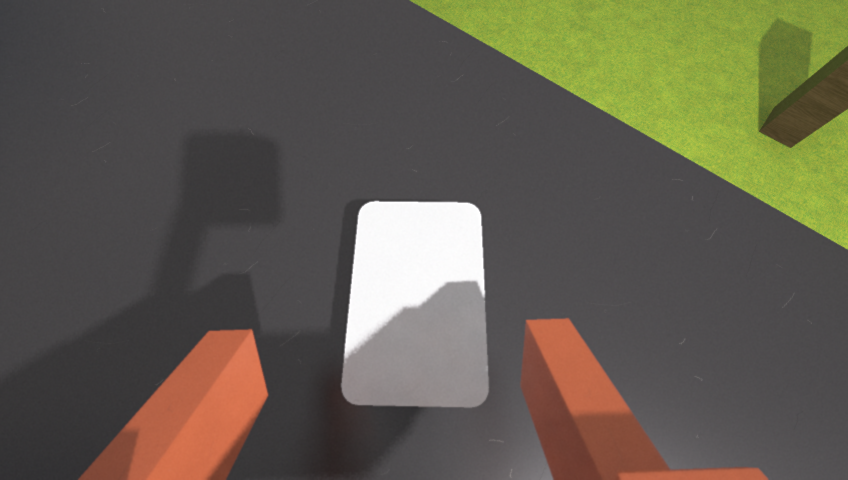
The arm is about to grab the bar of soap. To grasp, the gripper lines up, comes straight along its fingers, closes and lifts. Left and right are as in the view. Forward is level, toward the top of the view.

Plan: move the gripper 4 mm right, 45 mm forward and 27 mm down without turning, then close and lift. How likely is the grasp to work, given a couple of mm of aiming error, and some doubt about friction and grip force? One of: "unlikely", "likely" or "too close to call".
likely

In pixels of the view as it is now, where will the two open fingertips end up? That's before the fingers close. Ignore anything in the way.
(318, 250) and (504, 244)

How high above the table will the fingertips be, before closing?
27 mm

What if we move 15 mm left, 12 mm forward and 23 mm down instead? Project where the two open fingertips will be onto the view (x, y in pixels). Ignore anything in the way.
(252, 332) and (463, 325)

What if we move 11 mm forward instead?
(267, 323) and (518, 314)
